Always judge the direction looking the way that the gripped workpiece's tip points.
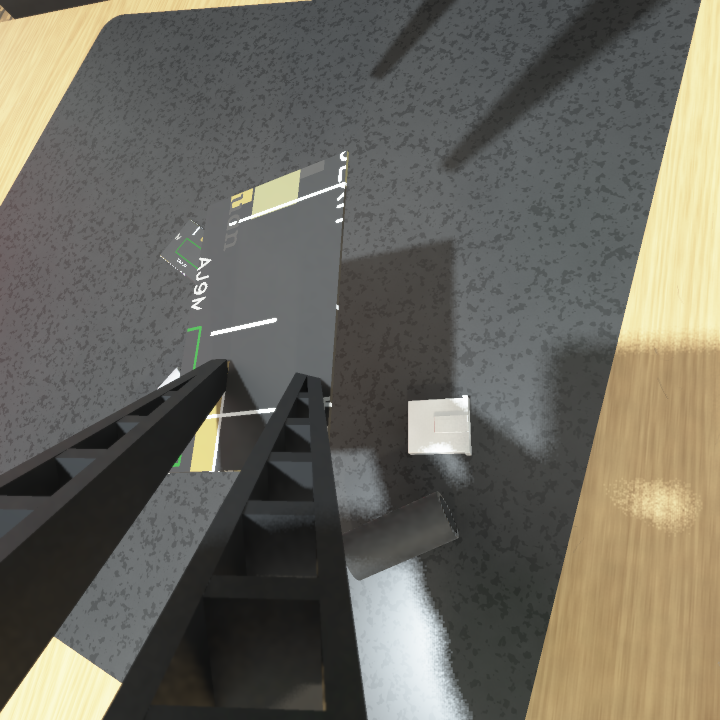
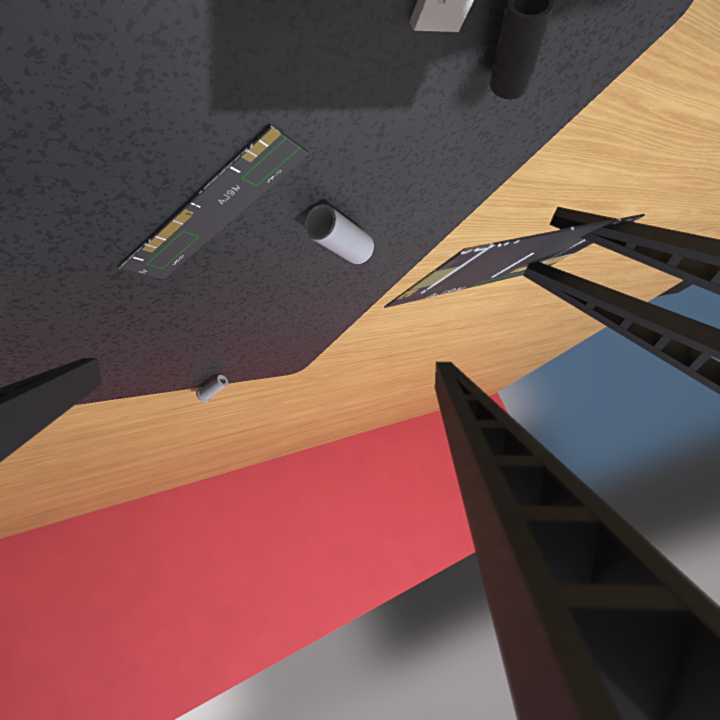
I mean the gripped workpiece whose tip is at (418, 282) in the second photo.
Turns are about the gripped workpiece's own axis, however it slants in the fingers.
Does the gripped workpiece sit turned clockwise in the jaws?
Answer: No

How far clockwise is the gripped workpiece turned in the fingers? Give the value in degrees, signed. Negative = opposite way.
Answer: -30
